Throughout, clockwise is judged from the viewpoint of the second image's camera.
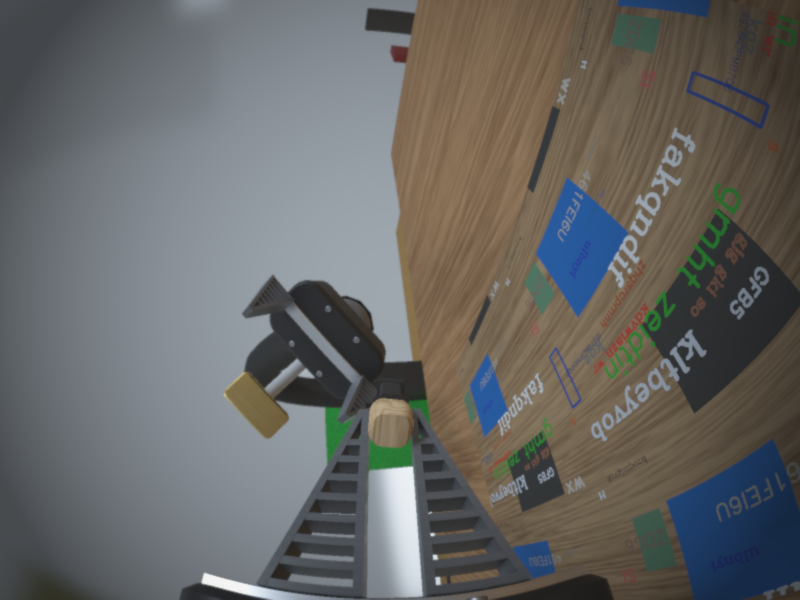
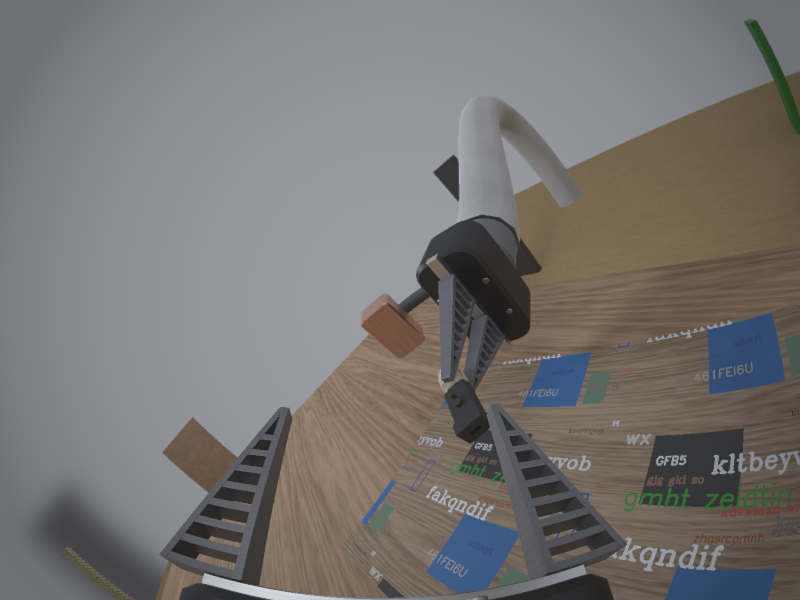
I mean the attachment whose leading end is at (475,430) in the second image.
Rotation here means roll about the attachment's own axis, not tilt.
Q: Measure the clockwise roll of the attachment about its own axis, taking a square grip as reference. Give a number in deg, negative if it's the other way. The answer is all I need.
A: -6.2
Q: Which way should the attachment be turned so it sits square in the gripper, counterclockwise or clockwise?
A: clockwise
